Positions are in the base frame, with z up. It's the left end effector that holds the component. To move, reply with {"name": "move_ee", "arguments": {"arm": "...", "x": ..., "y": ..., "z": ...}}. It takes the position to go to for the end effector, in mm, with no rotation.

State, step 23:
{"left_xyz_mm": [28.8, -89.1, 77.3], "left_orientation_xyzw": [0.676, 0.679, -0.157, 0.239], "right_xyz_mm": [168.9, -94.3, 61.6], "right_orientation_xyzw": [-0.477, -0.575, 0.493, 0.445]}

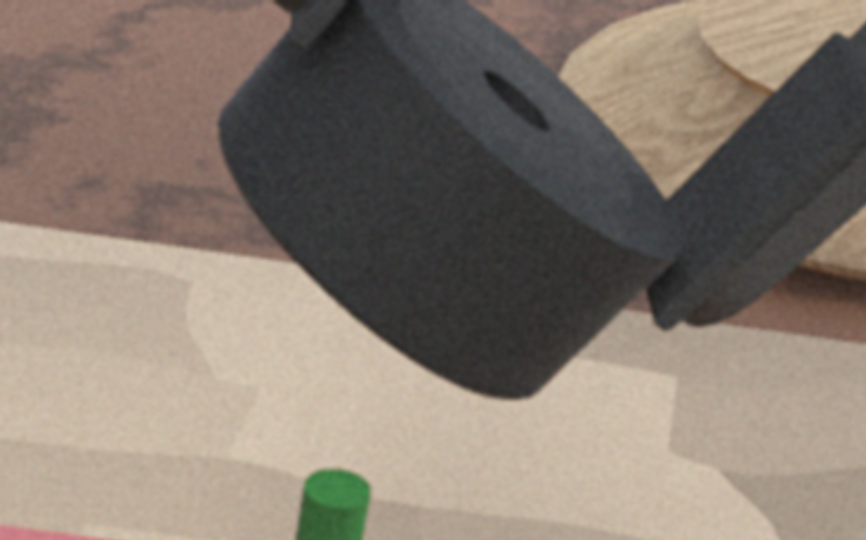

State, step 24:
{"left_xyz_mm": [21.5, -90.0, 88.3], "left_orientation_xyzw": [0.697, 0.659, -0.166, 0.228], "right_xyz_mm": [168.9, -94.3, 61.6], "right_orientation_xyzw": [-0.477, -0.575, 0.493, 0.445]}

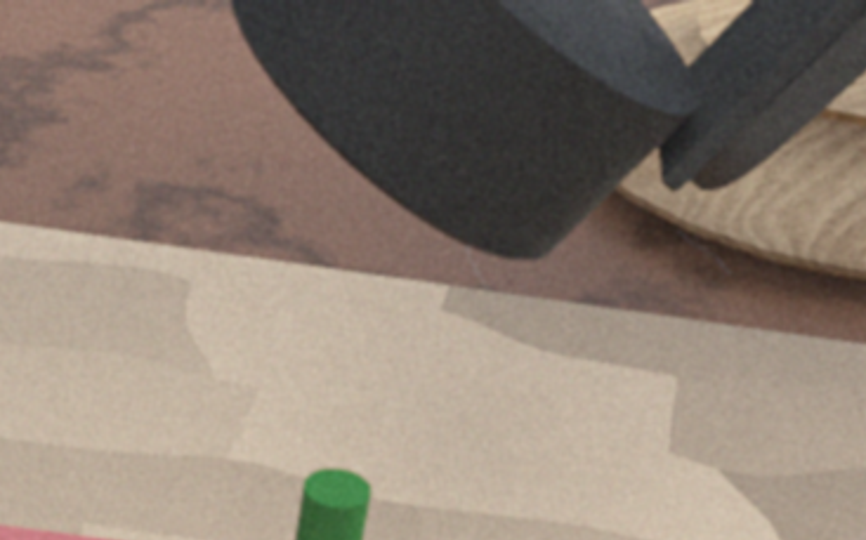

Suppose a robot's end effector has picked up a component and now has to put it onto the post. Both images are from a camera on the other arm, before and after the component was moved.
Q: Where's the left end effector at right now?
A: [21.5, -90.0, 88.3]
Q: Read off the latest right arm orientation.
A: [-0.477, -0.575, 0.493, 0.445]
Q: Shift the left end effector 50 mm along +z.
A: {"name": "move_ee", "arguments": {"arm": "left", "x": 21.5, "y": -90.0, "z": 138.3}}
